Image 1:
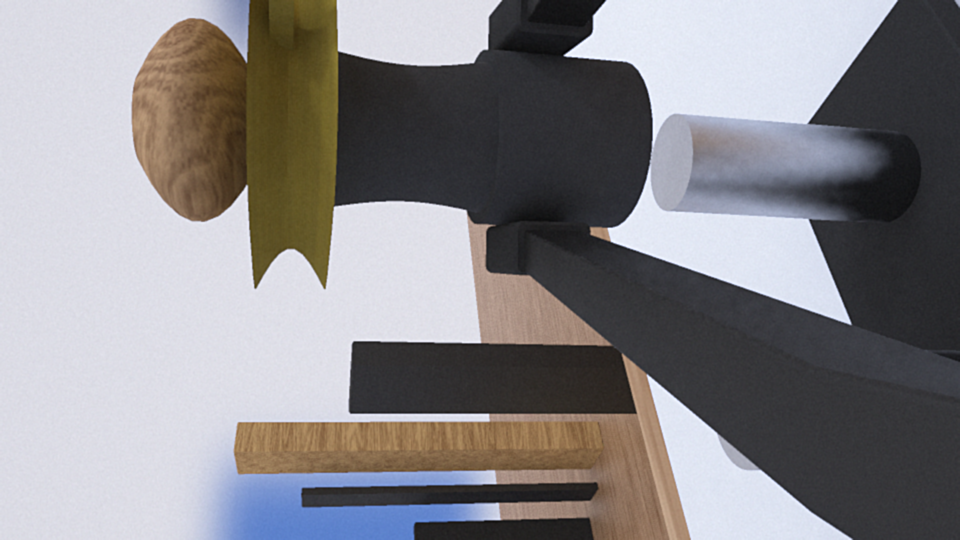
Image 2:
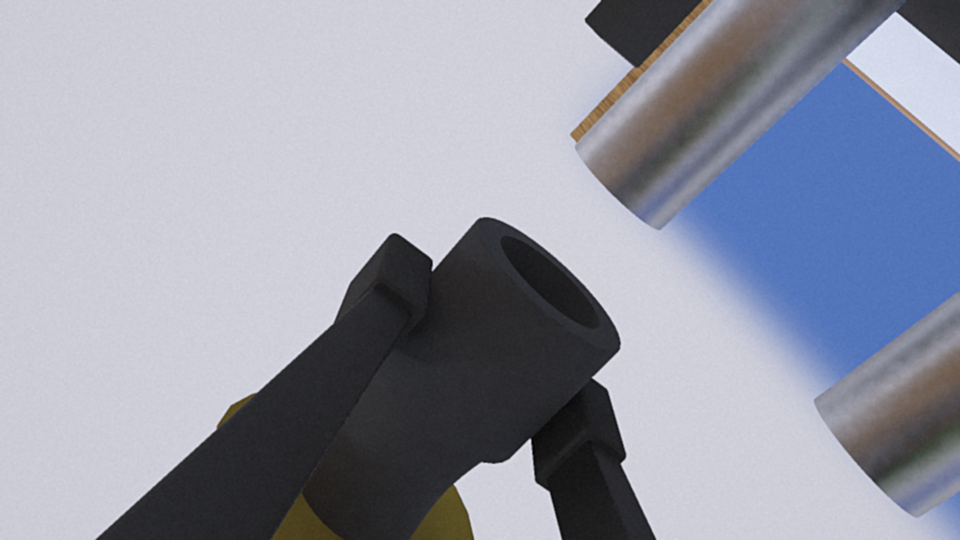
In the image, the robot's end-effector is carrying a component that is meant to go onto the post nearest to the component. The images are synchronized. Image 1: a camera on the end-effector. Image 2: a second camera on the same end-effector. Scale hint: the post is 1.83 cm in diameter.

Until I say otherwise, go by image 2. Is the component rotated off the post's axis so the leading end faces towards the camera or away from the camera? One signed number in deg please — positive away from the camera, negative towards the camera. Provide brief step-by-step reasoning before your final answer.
Leading end at (550, 281)
50 mm back along its center line: (350, 494)
If it were straight, that would be at (348, 476)
The difference has a component of 11.0 px towards the camera
At about 3.97 px/mm, that's 11.0 / 3.97 = 2.8 mm
Its rear end leans asin(2.8 / 50) = 3° that way, so its leading end points away from the camera
So: 3
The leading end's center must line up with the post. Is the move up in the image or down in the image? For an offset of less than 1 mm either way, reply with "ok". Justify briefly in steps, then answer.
Leading end at (550, 281), post at (618, 186)
Gap along the axis ≈ 15.0 mm
Pushed straight on, it lands at (625, 209)
Its miss has a component of 21.0 px down in the image
Scale that way ≈ 6.9 px/mm
Offset = 21.0 / 6.9 = 3.0 mm
So: up
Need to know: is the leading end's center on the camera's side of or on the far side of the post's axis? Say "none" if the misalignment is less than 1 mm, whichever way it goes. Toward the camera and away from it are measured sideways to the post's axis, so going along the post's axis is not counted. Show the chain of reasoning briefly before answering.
Image 2: leading end at (550, 281), post at (618, 186)
Image 1: leading end at (614, 146), post at (670, 162)
Let g be the gap along the axis, d the offset away from image 2's camera, and s the offset downward in image 2
s ≈ 3.0 mm
In image 2 it looks 16.4 mm out along the axis: 0.99 g - 0.15 d = 16.4
In image 1 it looks 9.4 mm out along the axis: 0.91 g + 0.36 d - 0.2 s = 9.4
Solving: g = 15.0 mm, d = -10.2 mm
So: camera's side
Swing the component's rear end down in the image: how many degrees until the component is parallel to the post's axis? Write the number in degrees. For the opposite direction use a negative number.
-3
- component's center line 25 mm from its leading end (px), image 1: (473, 138)
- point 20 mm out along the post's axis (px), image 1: (568, 155)
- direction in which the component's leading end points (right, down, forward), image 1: [0.97, 0.01, 0.25]
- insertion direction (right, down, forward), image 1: [0.98, 0.04, 0.19]
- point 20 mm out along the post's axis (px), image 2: (529, 274)
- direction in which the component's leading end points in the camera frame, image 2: [0.64, -0.71, -0.29]
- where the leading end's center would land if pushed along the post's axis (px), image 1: (696, 151)
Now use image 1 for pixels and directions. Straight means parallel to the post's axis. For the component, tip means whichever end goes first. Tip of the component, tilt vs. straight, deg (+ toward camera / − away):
-4°
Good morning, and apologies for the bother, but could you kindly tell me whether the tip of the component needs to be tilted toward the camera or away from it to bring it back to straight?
Toward
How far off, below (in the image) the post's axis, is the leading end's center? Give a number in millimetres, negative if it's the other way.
-2.3
